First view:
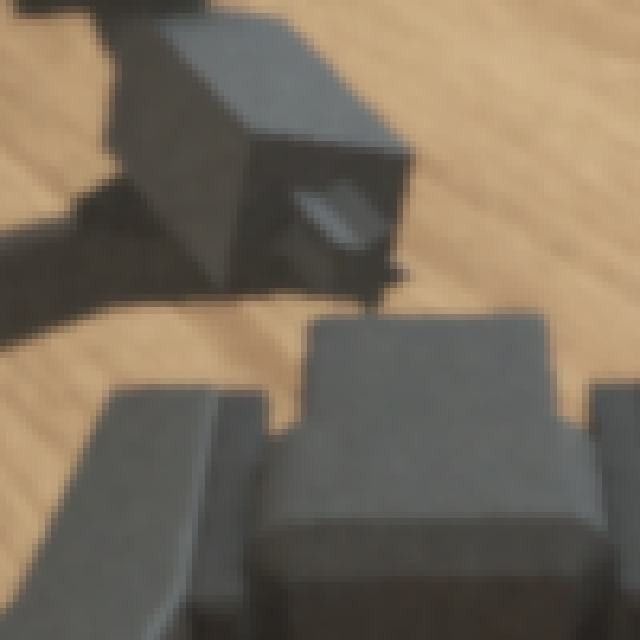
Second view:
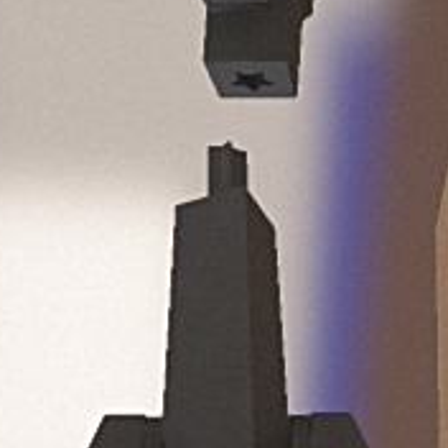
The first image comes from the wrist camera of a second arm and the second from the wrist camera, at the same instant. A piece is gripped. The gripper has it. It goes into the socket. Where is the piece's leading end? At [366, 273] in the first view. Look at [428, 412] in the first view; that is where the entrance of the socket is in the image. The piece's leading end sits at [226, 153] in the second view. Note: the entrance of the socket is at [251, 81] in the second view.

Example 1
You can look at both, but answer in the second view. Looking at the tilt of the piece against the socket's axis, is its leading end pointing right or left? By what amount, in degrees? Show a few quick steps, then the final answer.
Leading end at [226, 153]
30 mm back along its center line: [227, 341]
If it were straight, that would be at [211, 359]
The difference has a component of 14.7 px right
At about 7.24 px/mm, that's 14.7 / 7.24 = 2.0 mm
Its tail end leans asin(2.0 / 30) = 4° that way, so its leading end points left
So: Left, 4°

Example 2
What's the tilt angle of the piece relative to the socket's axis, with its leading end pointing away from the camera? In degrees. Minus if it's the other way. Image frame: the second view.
19

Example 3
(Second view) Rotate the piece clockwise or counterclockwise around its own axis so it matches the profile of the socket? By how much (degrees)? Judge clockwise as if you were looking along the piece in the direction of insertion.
Clockwise, 15°

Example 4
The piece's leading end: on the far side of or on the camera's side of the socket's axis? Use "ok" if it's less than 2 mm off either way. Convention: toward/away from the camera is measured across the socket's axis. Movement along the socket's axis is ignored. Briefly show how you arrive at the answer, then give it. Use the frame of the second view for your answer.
The second view: leading end at [226, 153], socket at [251, 81]
The first view: leading end at [366, 273], socket at [428, 412]
Let g be the gap along the axis, d the offset away from the second view's camera, and s the offset to the right in the second view
s ≈ -3.0 mm
In the second view it looks 9.9 mm out along the axis: 0.91 g + 0.41 d + 0.01 s = 9.9
In the first view it looks -3.5 mm across the axis (right is positive): 0.98 d + 0.2 s = -3.5
Solving: g = 12.2 mm, d = -3.0 mm
So: Camera's side
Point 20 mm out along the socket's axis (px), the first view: [425, 250]
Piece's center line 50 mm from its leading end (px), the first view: [194, 83]
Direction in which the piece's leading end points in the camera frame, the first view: [0.31, 0.38, -0.87]
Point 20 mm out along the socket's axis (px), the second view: [242, 214]
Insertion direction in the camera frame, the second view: [0.07, -1.00, 0.04]
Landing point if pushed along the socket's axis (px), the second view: [231, 70]
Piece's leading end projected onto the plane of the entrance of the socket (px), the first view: [363, 375]
